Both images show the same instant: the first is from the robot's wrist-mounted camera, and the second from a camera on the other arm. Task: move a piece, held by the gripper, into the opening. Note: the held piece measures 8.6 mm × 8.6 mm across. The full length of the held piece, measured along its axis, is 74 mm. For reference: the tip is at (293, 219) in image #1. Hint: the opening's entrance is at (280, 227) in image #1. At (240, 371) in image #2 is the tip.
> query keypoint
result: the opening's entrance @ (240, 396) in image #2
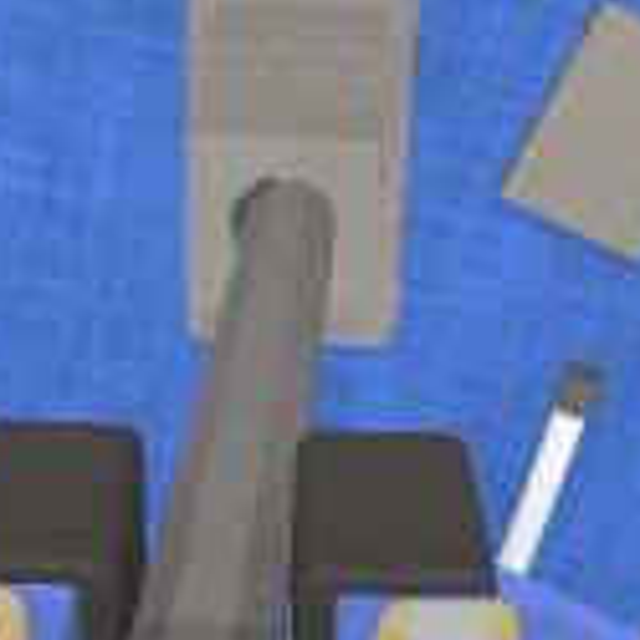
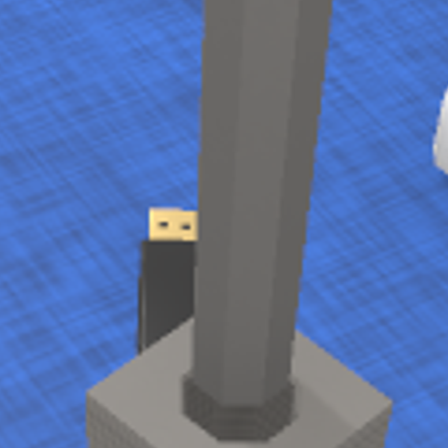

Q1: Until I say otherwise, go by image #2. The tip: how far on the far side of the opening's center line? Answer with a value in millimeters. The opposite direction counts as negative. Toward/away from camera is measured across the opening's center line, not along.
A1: 1.9
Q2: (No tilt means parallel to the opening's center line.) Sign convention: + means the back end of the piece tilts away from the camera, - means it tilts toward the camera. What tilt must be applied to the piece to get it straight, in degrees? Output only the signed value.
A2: +2
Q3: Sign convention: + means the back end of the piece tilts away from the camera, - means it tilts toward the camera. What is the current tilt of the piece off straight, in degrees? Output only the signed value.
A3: -2
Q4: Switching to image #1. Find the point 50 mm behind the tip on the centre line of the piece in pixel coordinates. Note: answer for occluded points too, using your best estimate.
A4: (240, 483)
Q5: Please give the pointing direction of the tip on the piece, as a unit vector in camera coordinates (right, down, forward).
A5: [0.07, -0.47, 0.88]
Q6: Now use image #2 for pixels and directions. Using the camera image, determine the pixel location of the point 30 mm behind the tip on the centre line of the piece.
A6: (260, 100)
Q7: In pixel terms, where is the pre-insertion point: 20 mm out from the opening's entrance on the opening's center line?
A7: (257, 226)
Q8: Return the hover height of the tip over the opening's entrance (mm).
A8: 1.2 mm
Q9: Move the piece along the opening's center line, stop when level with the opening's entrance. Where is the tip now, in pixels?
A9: (239, 380)
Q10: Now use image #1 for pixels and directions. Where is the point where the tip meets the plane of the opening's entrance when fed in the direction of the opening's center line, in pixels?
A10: (293, 215)
